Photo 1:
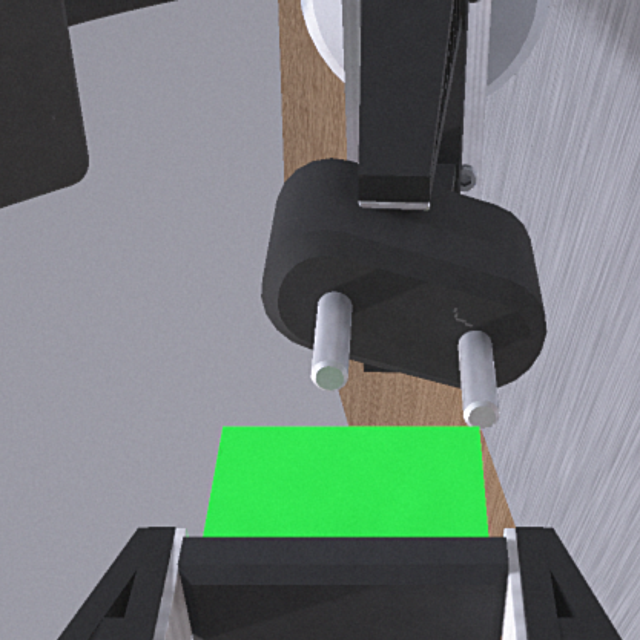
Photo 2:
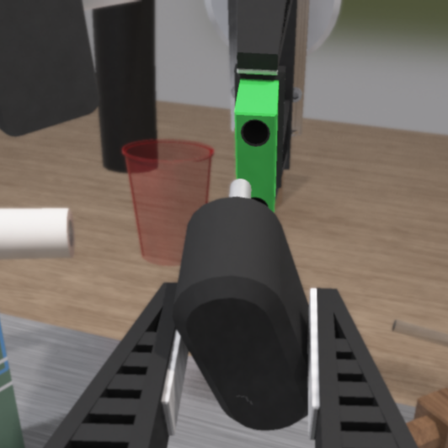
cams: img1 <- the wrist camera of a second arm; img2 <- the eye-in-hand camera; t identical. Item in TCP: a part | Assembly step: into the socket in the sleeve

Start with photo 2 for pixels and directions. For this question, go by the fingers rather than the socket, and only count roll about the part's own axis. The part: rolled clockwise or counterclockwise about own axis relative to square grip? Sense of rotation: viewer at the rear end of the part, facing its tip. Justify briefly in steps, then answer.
Across its tip, its midline runs from (245, 225) to (263, 221)
Square in the fingers, that would run from (244, 223) to (263, 223)
So it's rolled about 17° counterclockwise
So: Counterclockwise
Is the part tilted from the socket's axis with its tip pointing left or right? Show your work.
Tip at (254, 223)
30 mm back along its center line: (251, 319)
If it were straight, that would be at (245, 319)
The difference has a component of 6.4 px right
At about 5.55 px/mm, that's 6.4 / 5.55 = 1.2 mm
Its rear end leans asin(1.2 / 30) = 2° that way, so its tip points left
So: Left
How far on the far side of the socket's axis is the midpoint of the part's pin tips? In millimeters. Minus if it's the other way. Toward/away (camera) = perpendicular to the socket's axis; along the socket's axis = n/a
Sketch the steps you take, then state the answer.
Photo 2: tip at (254, 223), socket at (255, 172)
Photo 1: tip at (406, 398), socket at (352, 454)
Let g be the gap along the axis, d the offset away from photo 2's camera, and s the offset to the right in photo 2
s ≈ 0.9 mm
In photo 2 it looks 10.7 mm out along the axis: 0.51 g + 0.86 d - 0.01 s = 10.7
In photo 1 it looks 6.2 mm across the axis (right is positive): 0.99 d + 0.15 s = 6.2
Solving: g = 10.7 mm, d = 6.1 mm
So: 6.1
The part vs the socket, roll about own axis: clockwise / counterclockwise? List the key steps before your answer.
Across its tip, its midline runs from (245, 225) to (263, 221)
Matched to the socket, that would run from (244, 223) to (263, 223)
So it's rolled about 17° counterclockwise
So: Counterclockwise
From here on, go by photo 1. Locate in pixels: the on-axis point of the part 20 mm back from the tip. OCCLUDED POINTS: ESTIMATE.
(405, 310)
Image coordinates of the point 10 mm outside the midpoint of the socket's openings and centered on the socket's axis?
(354, 399)
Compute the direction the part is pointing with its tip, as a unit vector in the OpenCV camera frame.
[0.00, 0.68, -0.73]
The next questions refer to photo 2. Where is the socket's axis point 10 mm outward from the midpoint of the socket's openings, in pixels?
(252, 197)
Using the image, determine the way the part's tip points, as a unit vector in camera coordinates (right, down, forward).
[-0.04, -0.68, 0.73]
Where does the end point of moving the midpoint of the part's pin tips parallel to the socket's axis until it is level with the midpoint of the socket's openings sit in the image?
(256, 196)
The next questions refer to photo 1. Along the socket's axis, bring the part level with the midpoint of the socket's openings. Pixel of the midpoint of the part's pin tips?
(407, 457)
